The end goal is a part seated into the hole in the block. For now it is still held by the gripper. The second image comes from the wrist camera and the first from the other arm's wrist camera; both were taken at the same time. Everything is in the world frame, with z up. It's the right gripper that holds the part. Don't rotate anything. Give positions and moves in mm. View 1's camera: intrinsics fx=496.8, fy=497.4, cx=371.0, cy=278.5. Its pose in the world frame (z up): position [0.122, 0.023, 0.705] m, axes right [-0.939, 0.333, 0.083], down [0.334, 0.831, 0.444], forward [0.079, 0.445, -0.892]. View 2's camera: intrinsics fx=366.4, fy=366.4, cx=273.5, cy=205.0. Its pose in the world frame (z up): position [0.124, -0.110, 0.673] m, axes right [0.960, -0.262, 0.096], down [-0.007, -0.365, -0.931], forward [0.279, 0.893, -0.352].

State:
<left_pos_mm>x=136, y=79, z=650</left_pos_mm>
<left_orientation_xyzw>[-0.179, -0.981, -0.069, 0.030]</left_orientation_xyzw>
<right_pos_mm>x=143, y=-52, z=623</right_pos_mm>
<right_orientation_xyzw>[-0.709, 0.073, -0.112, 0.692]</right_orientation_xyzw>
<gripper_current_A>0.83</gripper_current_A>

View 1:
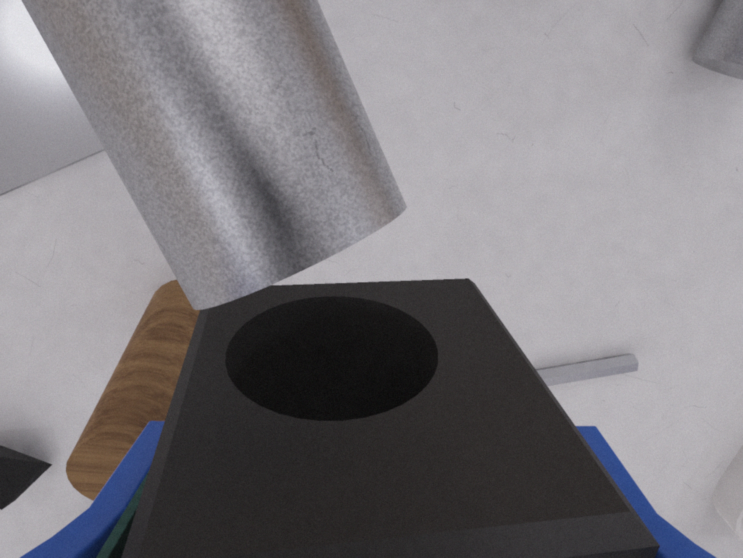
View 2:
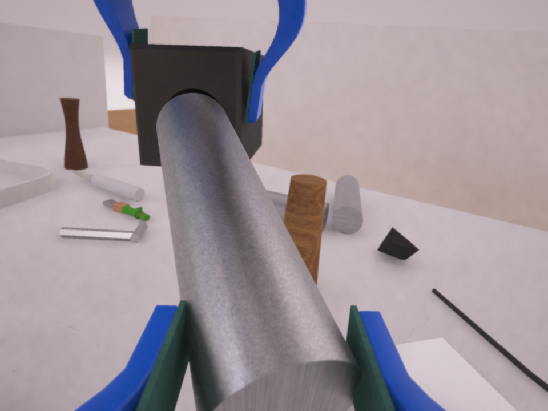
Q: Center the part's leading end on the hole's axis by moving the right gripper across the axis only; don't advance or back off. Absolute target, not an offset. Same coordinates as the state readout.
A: x=139, y=-51, z=623
